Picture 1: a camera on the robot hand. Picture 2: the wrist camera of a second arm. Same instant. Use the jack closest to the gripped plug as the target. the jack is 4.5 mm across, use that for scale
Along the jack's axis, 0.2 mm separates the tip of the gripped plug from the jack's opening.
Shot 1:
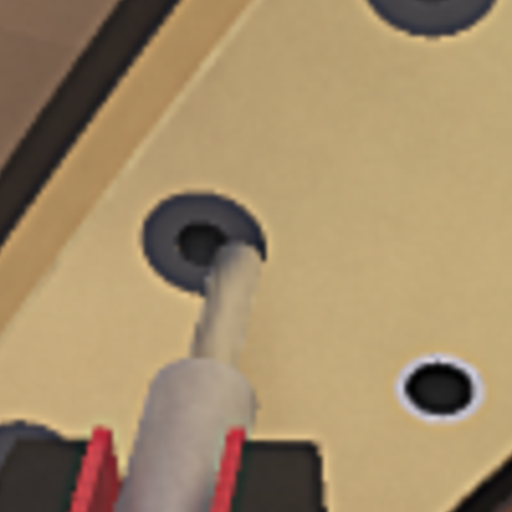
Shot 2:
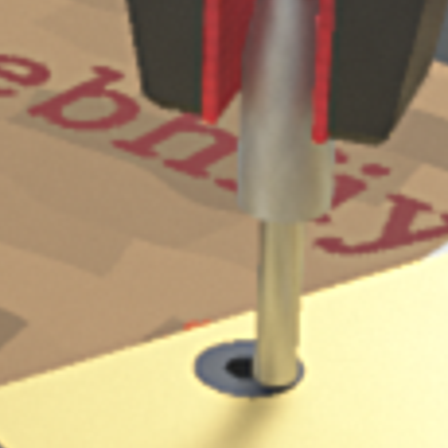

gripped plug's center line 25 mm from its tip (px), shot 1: [186, 464]
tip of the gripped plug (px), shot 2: [275, 379]
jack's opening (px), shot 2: [248, 368]

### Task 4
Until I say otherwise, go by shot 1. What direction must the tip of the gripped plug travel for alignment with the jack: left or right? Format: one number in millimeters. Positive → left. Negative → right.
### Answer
3.1
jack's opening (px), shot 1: [203, 244]
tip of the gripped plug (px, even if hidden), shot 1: [239, 258]
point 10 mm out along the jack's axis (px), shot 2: [253, 271]
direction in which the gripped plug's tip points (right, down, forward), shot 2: [-0.05, 0.81, 0.58]
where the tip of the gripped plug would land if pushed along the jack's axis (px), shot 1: [239, 257]
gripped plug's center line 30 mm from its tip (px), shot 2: [290, 71]
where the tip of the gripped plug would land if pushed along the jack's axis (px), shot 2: [274, 381]

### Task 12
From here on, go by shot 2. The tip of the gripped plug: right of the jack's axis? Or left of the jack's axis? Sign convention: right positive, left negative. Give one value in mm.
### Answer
2.4

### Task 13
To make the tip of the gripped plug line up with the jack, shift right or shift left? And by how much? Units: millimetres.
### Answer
left, 2.4 mm
